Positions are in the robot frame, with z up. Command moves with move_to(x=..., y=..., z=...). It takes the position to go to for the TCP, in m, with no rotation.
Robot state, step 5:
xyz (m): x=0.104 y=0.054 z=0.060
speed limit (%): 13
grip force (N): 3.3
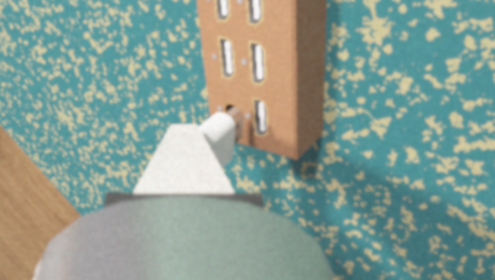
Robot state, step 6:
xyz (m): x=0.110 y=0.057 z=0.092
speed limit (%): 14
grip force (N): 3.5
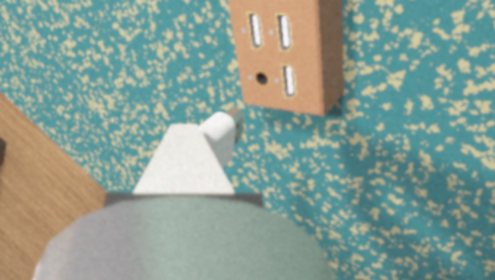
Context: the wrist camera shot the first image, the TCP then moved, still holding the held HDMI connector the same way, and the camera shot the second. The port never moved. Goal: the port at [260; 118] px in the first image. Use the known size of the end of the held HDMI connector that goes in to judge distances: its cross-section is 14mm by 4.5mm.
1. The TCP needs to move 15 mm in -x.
move_to(x=0.095, y=0.057, z=0.092)

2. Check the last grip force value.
3.5 N

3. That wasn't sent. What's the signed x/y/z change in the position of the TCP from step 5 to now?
x=0.006 y=0.003 z=0.032
